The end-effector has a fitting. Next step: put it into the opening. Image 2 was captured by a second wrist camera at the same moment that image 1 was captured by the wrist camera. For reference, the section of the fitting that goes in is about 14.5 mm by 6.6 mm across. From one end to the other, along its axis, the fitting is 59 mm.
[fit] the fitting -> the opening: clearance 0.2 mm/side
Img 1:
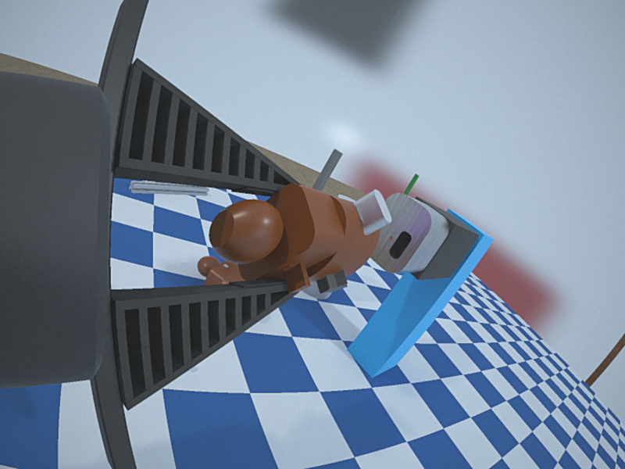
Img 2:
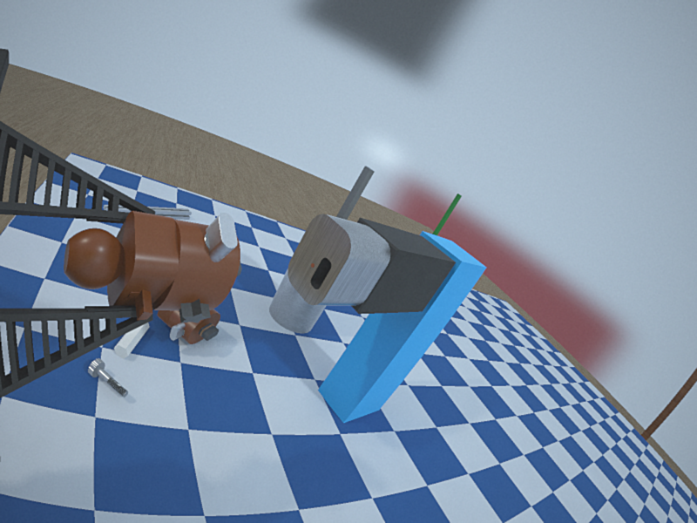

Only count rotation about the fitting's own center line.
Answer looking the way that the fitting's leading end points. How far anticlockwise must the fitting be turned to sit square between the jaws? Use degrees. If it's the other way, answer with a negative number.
-26
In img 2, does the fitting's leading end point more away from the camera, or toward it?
Away
